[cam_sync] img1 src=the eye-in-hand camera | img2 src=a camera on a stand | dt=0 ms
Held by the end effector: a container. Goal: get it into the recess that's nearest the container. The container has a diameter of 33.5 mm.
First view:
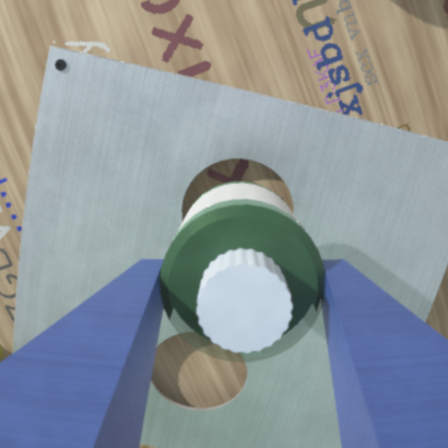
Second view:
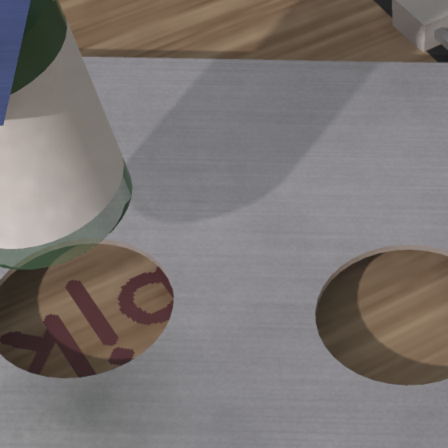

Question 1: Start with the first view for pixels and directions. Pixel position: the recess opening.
(237, 213)
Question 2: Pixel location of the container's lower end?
(239, 237)
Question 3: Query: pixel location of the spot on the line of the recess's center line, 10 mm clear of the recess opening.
(237, 223)
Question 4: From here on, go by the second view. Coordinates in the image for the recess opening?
(80, 305)
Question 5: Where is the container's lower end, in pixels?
(52, 212)
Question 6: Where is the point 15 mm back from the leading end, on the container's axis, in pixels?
(26, 157)
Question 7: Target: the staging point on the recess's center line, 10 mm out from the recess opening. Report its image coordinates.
(72, 272)
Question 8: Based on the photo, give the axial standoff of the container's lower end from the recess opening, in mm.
27
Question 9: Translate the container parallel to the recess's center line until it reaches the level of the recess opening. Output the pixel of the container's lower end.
(72, 303)
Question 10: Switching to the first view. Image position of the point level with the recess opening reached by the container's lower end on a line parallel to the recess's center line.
(240, 209)
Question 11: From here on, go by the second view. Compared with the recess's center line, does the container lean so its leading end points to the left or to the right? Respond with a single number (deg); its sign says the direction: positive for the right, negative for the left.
+9
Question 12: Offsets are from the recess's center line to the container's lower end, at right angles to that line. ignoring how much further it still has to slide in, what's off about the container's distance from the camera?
it's too far
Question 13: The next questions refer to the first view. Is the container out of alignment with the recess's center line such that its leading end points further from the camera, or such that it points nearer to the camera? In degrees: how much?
9 degrees further
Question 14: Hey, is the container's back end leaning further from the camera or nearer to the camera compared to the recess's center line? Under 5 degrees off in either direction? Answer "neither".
nearer
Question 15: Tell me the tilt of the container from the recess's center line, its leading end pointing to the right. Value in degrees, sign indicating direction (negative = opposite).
-1
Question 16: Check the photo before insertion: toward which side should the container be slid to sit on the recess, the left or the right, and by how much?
The left, 1 mm
